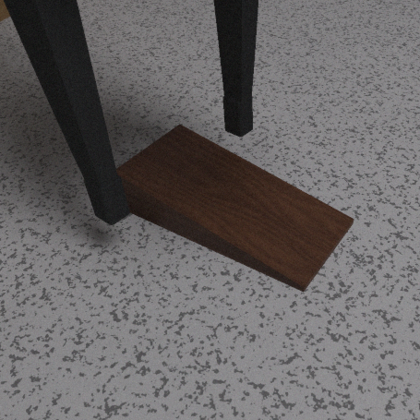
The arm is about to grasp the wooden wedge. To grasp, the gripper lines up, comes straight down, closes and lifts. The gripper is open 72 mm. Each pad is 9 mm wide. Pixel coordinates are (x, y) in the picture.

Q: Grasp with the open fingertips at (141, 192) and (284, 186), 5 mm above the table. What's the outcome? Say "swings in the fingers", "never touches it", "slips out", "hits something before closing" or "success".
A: hits something before closing
